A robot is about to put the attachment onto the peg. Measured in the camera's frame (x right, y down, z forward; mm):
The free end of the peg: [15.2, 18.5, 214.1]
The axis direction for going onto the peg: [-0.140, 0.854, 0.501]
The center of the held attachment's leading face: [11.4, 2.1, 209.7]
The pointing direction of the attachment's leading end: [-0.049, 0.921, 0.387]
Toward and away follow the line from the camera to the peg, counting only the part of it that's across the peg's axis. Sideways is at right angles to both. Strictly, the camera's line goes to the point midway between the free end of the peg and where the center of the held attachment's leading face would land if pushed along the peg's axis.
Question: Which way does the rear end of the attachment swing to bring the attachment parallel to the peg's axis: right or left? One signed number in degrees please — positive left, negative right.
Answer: -6
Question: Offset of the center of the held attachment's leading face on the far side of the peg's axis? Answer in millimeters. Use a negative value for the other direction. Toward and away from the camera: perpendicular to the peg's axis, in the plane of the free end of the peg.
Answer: 3
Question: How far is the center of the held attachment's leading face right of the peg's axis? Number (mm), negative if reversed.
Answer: -7
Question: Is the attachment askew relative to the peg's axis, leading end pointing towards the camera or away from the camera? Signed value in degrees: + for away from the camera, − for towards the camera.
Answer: -7
